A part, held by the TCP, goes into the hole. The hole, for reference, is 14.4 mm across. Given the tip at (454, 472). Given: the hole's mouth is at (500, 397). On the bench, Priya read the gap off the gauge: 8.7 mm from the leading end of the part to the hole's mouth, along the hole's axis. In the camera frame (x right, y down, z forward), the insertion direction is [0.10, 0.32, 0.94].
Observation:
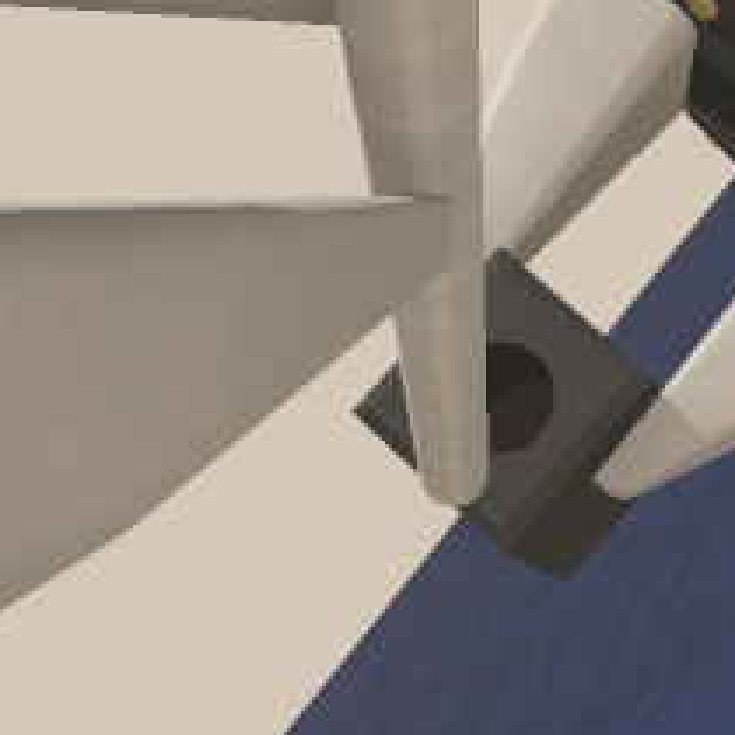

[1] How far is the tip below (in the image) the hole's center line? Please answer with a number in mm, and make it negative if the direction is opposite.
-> 10

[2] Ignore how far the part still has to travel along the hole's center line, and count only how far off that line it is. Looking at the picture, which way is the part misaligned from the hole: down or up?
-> Down

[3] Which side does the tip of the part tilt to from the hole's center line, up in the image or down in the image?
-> down

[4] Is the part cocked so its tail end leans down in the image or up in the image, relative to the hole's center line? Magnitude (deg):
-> up, 7°

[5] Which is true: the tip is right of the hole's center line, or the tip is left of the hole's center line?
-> left

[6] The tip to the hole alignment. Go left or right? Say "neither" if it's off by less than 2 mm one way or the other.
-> right
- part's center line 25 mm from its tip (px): (449, 420)
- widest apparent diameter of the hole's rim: 113 px
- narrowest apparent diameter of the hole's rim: 108 px
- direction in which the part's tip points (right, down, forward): [-0.06, 0.43, 0.90]
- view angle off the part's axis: 13°
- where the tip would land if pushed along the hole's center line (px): (466, 479)
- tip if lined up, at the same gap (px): (489, 386)
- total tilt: 11°
